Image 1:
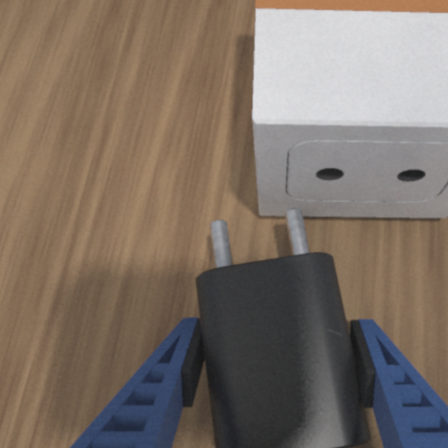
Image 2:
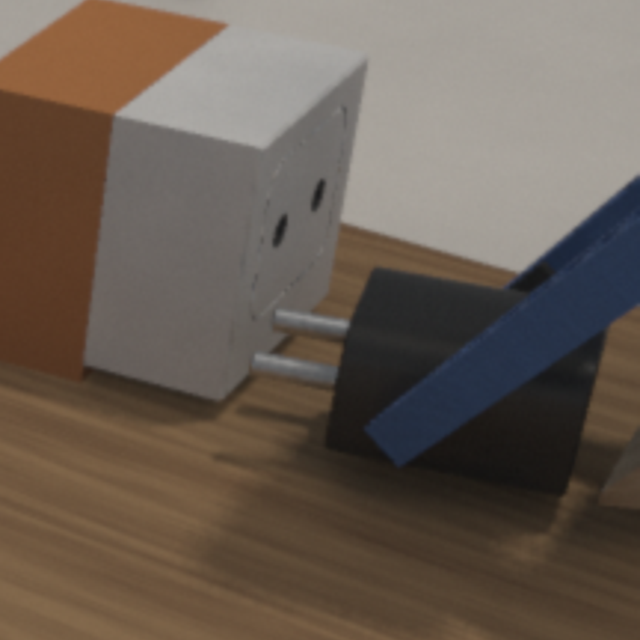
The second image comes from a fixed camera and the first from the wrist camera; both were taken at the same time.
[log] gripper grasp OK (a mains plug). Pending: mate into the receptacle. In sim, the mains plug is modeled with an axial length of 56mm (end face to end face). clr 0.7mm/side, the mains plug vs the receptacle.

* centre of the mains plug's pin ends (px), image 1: [255, 216]
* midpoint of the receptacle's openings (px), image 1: [370, 175]
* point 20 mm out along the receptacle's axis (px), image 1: [375, 257]
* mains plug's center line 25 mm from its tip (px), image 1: [271, 313]
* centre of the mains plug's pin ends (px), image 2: [262, 340]
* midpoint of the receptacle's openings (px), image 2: [299, 213]
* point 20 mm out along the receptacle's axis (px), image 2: [406, 238]
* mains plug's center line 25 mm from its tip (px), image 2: [406, 367]
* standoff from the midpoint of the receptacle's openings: 5.5 mm
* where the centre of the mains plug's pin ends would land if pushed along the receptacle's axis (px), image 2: [232, 333]
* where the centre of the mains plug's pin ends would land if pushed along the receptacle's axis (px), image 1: [256, 196]
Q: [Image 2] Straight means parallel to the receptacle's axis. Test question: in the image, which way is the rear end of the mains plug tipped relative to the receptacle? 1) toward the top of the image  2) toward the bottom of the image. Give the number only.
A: 1
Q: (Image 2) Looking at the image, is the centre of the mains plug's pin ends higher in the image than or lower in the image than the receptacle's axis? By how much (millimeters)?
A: 23.3 mm lower
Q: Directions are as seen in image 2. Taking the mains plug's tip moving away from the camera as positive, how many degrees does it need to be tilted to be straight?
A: 10°
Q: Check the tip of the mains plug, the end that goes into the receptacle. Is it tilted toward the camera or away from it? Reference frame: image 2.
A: Toward the camera
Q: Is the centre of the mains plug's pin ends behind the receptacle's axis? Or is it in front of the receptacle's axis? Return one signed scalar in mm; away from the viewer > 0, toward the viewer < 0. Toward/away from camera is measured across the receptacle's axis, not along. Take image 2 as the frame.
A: -18.8
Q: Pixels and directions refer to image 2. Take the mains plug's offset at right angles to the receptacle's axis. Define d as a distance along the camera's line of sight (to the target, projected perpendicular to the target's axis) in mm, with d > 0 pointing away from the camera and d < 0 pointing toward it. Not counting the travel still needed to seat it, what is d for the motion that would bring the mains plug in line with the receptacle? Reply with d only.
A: 18.8
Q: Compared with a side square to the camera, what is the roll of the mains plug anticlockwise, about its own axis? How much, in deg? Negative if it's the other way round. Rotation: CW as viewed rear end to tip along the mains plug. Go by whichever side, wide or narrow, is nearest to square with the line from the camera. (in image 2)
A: 26
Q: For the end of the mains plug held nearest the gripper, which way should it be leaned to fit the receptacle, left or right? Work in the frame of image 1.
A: left
